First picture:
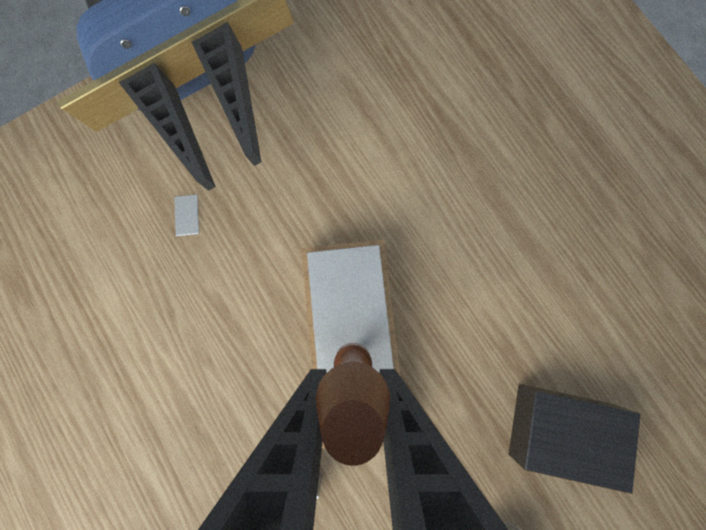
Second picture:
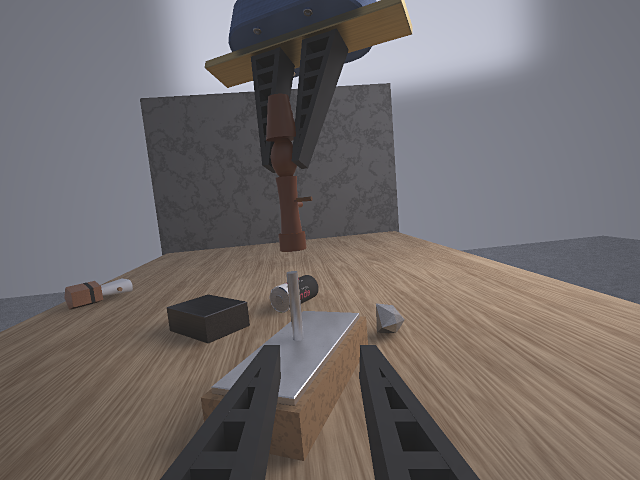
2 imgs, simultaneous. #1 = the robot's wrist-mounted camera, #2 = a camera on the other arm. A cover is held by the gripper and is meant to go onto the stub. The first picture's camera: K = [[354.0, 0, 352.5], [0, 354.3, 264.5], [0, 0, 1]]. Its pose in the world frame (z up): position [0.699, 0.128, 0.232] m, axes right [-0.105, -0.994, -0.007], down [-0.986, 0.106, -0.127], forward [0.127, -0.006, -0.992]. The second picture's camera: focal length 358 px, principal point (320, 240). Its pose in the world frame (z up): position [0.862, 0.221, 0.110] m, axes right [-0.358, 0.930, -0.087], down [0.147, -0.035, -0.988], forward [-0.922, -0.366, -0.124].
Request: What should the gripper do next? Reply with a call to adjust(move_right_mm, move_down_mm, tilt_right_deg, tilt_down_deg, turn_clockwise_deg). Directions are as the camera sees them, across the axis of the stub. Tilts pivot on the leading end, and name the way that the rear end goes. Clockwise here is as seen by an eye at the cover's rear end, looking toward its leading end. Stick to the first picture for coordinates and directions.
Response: adjust(3.2, 1.0, 0, -1, 0)
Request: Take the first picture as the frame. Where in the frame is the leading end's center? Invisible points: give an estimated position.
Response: (352, 361)
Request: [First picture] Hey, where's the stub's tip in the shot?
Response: (360, 359)
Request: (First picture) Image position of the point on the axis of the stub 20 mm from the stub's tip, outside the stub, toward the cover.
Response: (360, 366)
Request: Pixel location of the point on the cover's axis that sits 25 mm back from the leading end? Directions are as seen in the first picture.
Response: (352, 371)
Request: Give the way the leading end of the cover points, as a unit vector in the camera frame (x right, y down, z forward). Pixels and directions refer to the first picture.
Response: [0.00, 0.12, 0.99]
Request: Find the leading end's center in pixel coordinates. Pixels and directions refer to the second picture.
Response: (293, 249)
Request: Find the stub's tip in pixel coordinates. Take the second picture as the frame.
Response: (291, 272)
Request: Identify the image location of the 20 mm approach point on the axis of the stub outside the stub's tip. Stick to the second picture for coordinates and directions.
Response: (288, 238)
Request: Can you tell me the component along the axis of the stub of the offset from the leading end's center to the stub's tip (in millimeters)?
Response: 13.5
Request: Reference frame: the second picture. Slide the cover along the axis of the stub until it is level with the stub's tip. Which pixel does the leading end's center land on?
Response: (295, 272)
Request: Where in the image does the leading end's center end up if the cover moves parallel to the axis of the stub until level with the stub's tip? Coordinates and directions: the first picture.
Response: (353, 356)
